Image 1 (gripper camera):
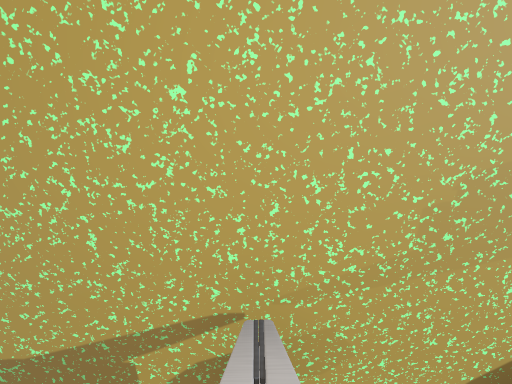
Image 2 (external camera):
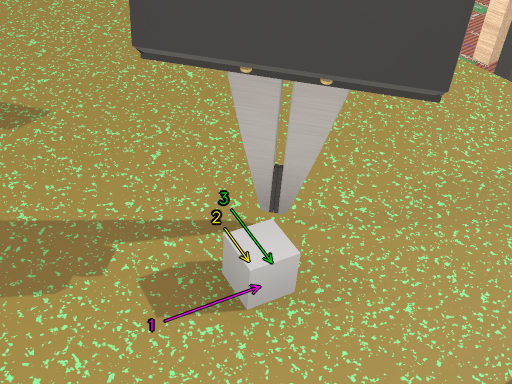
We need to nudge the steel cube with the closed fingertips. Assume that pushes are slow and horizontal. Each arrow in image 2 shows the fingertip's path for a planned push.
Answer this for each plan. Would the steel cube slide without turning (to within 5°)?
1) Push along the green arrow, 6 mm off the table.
No
